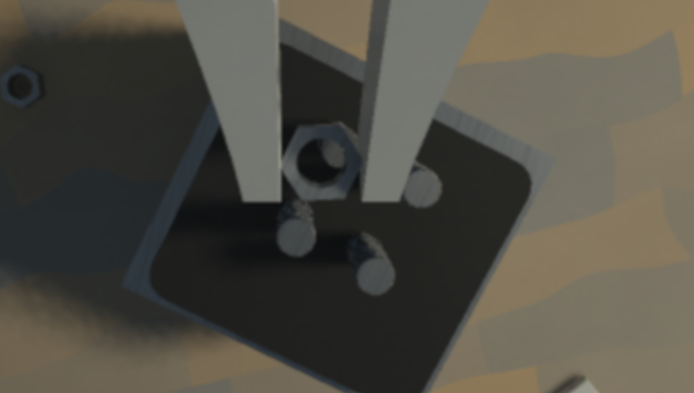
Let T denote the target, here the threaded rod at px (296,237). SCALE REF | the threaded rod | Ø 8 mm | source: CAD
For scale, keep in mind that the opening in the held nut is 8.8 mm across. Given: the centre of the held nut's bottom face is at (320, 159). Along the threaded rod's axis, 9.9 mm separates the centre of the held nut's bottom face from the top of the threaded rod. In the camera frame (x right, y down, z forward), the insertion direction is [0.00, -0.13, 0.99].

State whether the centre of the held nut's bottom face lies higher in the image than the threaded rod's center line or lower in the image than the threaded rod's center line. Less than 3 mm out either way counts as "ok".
Higher

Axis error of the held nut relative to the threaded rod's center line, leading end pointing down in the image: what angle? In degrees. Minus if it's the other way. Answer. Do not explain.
0.0

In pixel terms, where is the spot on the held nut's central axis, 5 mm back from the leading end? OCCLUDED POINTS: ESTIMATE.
(321, 162)

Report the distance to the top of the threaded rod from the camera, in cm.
15.3 cm

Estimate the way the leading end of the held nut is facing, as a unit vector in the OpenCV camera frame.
[0.00, -0.13, 0.99]

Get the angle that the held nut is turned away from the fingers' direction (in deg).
41.4

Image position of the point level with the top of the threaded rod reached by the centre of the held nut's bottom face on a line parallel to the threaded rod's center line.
(318, 154)
